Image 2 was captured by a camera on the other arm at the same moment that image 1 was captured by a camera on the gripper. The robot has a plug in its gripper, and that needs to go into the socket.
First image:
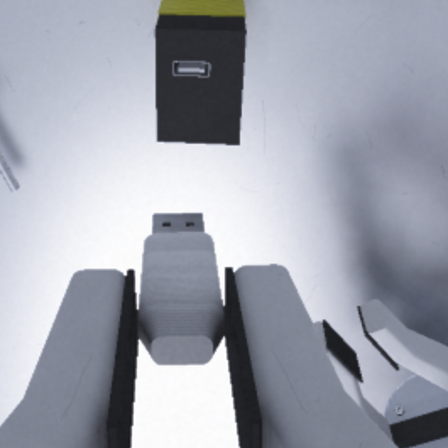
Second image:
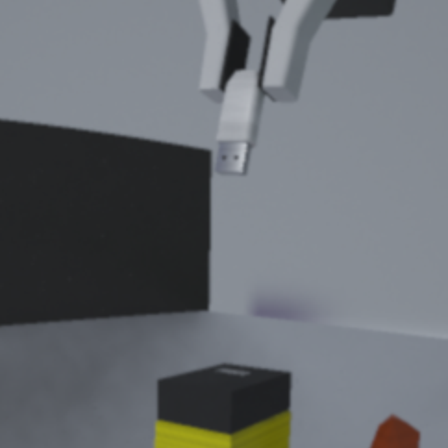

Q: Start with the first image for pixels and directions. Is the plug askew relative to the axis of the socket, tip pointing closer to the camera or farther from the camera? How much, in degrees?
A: farther, 11°
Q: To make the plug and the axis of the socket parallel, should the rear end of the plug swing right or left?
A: left
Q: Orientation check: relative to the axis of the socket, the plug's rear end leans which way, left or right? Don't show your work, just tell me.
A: right
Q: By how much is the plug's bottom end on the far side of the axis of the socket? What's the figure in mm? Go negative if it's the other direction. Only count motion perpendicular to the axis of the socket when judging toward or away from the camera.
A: 4
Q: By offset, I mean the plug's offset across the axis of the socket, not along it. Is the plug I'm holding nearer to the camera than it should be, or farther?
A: It's farther than it should be.
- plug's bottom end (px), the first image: [178, 220]
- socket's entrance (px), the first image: [191, 68]
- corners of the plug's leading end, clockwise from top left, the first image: [152, 212], [203, 211], [203, 228], [153, 230]
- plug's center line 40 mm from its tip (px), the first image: [181, 339]
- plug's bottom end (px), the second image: [230, 173]
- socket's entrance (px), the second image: [232, 371]
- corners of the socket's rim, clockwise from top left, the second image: [215, 370], [222, 369], [249, 372], [243, 374]
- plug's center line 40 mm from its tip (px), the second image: [247, 79]
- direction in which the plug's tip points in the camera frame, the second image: [-0.19, 0.98, 0.04]
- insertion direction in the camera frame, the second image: [-0.01, 0.99, 0.15]
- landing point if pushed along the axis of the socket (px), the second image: [226, 373]
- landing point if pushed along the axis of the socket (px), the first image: [191, 79]
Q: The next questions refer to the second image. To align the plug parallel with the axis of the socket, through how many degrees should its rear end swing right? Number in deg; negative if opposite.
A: -9
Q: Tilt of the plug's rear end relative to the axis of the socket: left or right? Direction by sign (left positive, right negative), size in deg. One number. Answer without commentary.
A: -9
